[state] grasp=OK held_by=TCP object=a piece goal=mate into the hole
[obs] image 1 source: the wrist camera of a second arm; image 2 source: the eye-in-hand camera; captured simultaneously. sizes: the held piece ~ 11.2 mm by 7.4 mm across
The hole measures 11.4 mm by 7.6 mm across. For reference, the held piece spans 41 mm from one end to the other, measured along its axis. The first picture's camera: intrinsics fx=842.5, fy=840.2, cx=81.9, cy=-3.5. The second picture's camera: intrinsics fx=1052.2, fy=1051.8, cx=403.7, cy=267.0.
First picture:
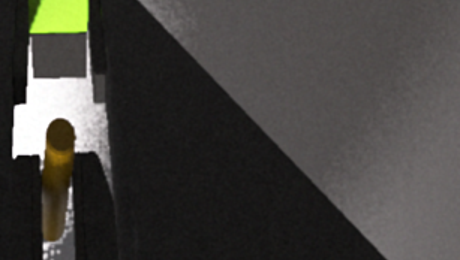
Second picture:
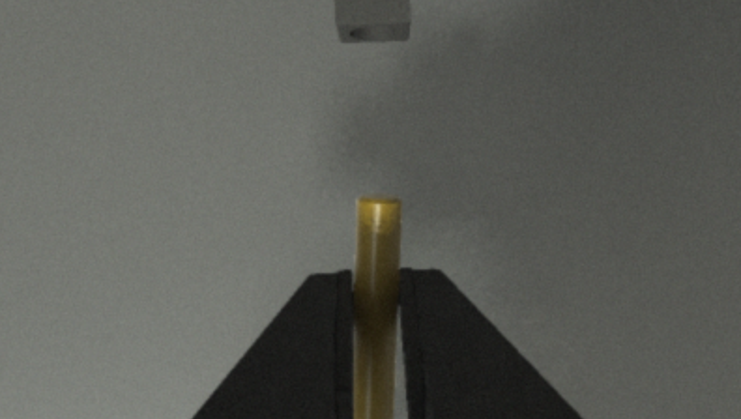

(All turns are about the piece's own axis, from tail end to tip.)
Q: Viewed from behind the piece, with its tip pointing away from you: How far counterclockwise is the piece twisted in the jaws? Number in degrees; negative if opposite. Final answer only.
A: 0
